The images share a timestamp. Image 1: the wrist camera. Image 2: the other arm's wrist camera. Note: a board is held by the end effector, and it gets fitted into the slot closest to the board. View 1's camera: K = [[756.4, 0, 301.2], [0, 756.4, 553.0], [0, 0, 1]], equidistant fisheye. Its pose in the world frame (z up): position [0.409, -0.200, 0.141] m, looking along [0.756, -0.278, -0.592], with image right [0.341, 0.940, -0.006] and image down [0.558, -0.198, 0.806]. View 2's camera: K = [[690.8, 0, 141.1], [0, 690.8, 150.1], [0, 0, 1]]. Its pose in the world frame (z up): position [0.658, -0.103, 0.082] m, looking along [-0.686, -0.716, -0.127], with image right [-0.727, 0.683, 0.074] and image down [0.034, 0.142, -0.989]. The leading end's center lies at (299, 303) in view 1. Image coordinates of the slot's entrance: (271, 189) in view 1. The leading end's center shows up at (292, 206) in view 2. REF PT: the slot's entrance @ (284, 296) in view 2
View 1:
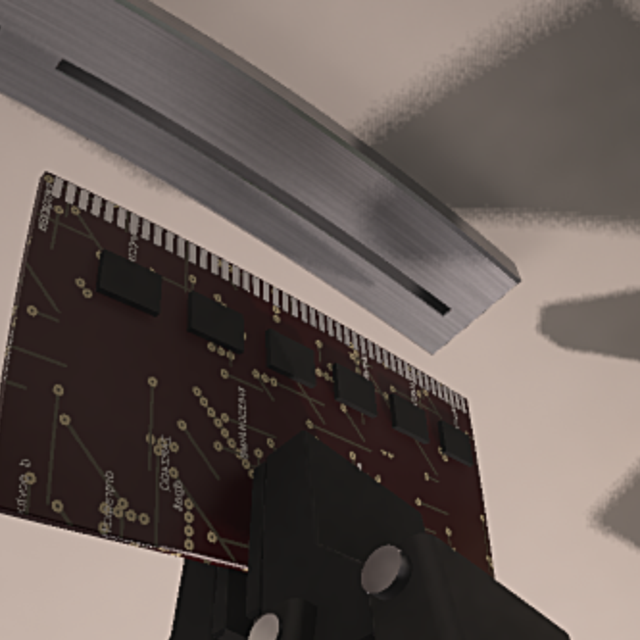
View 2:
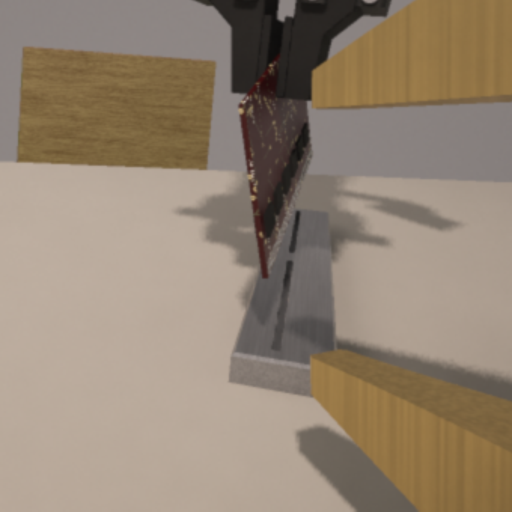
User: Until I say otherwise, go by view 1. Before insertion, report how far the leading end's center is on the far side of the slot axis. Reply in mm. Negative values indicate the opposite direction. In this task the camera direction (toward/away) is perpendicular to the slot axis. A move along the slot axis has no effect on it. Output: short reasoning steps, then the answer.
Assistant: View 1: leading end at (299, 303), slot at (271, 189)
View 2: leading end at (292, 206), slot at (284, 296)
Let g be the gap along the axis, d the offset away from view 1's camera, and s the offset to the right in view 1
s ≈ 5.7 mm
In view 1 it looks 17.9 mm out along the axis: 0.44 g + 0.9 d - 0.04 s = 17.9
In view 2 it looks 28.2 mm out along the axis: 0.95 g - 0.17 d - 0.26 s = 28.2
Solving: g = 32.0 mm, d = 4.5 mm
Final answer: 4.5
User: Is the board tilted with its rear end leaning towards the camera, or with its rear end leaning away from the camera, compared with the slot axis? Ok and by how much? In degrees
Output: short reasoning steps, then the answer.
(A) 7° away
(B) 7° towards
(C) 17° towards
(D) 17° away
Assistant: Leading end at (299, 303)
20 mm back along its center line: (306, 410)
If it were straight, that would be at (298, 384)
The difference has a component of 29.8 px away from the camera
At about 5.18 px/mm, that's 29.8 / 5.18 = 5.8 mm
Its rear end leans asin(5.8 / 20) = 17° that way, so its leading end points towards the camera
Final answer: D
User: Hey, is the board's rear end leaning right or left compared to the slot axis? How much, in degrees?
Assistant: Right, 4°
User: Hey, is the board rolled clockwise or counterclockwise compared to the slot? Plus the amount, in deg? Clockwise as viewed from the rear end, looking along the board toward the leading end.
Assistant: Clockwise, 6°
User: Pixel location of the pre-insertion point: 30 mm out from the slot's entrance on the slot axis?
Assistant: (264, 272)
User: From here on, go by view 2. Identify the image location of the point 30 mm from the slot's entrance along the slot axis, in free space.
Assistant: (293, 208)
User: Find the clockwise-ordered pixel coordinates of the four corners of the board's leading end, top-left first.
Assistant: (307, 158), (311, 158), (270, 274), (263, 274)
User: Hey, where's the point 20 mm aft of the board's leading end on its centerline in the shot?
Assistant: (284, 147)
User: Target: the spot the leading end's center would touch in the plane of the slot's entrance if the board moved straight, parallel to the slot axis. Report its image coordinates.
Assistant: (282, 303)
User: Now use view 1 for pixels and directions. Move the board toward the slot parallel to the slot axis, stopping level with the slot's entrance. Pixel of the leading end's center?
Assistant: (300, 211)
